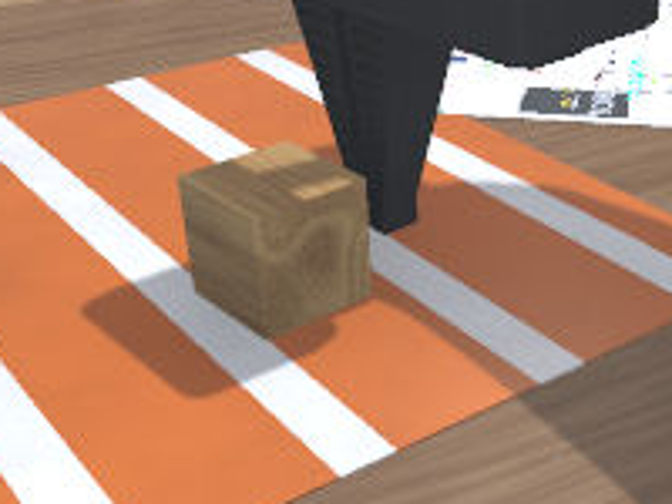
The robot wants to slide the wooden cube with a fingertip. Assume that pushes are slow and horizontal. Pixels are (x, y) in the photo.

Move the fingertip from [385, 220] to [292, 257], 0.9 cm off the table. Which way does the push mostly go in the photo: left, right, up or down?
left

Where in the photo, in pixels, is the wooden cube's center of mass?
[277, 236]

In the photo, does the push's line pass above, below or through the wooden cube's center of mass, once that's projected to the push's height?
Through it

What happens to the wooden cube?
It slides along with almost no turn.
